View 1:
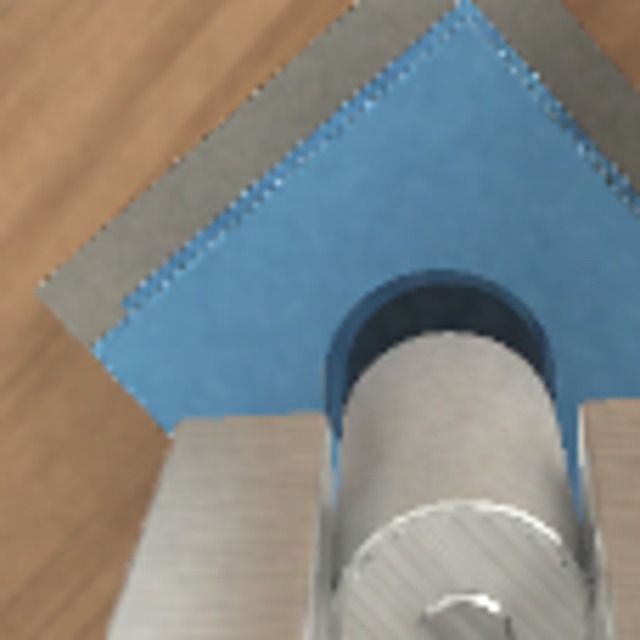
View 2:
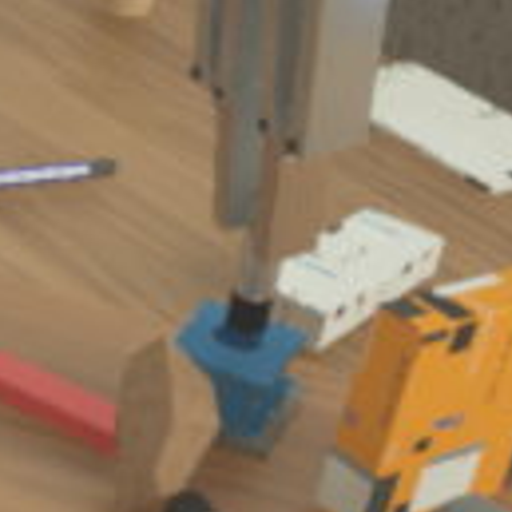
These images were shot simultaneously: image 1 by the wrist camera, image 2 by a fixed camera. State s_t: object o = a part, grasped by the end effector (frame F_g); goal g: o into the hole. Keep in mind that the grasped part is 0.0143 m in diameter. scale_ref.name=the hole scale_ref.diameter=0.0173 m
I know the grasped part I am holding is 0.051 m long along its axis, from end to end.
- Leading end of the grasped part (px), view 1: [445, 379]
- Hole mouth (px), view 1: [440, 385]
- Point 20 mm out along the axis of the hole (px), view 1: [438, 452]
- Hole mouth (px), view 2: [237, 337]
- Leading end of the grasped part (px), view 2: [245, 325]
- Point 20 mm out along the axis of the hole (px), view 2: [251, 285]
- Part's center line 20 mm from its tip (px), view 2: [257, 274]
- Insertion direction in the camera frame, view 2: [-0.12, 0.83, 0.55]
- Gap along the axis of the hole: 4.7 mm
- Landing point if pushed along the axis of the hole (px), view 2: [242, 337]
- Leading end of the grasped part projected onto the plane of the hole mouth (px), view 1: [445, 365]

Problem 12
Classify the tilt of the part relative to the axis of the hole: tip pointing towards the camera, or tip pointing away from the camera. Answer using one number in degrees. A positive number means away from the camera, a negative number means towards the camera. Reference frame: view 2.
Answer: 2.9

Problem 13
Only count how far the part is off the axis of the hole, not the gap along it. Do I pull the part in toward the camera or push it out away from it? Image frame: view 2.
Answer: Pull it in toward the camera, 0.6 mm.

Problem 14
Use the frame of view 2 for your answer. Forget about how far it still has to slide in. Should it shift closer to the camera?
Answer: Yes

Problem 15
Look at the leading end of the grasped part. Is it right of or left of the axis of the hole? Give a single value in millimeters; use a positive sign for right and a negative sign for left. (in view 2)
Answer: 1.4

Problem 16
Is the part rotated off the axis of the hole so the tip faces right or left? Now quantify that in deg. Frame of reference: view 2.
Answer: Right, 1.5°
